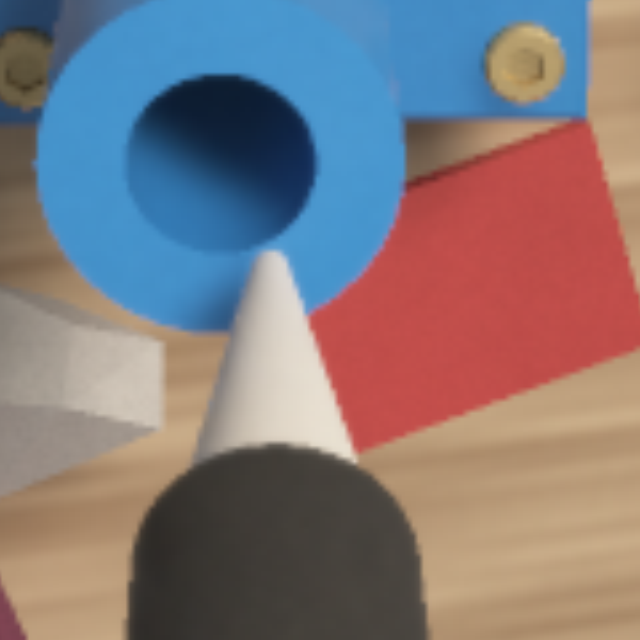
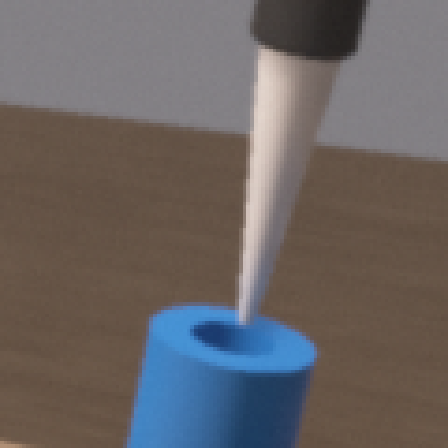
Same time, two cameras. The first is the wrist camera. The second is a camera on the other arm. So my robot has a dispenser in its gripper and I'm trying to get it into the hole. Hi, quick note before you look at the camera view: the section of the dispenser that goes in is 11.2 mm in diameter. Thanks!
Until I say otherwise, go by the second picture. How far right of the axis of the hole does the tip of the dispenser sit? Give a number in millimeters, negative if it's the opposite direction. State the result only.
1.3

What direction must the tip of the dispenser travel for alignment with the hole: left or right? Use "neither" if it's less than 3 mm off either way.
neither

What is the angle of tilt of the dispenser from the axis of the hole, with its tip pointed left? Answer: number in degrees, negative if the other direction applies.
0

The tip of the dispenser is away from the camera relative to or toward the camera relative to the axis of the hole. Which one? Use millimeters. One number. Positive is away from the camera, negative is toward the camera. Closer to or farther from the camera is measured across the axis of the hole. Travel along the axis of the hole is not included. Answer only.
7.2

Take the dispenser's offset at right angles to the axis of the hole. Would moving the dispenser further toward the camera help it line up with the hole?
Yes
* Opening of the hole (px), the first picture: (220, 164)
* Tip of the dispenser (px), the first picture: (269, 267)
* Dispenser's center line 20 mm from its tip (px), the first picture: (272, 405)
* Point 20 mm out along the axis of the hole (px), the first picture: (218, 293)
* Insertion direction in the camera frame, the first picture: [-0.01, -0.36, 0.93]
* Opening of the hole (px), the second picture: (233, 338)
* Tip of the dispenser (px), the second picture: (246, 321)
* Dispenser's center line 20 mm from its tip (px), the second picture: (274, 183)
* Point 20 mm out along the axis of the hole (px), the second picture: (261, 197)
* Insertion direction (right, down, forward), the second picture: [-0.16, 0.94, 0.29]
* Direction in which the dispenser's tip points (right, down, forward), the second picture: [-0.16, 0.94, 0.29]
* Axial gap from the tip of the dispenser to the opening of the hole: 0.1 mm
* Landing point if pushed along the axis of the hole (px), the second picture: (246, 322)
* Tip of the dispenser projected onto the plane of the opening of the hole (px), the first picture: (269, 266)

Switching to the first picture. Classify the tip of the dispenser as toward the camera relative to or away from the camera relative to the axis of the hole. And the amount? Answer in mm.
6.6 mm away

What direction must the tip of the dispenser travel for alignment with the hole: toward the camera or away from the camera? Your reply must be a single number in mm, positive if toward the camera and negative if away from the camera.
6.6
